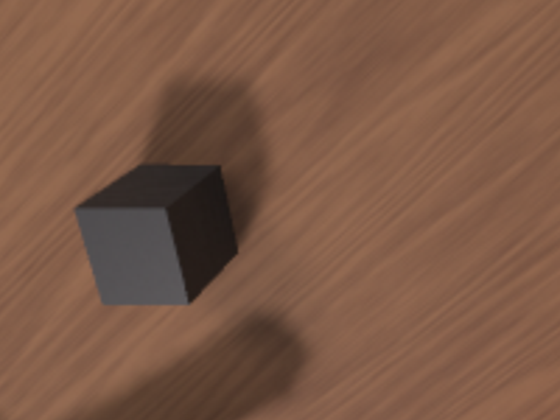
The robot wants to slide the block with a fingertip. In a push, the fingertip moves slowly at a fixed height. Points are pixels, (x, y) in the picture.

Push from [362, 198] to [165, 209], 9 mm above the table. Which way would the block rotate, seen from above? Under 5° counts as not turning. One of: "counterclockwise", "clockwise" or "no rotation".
counterclockwise
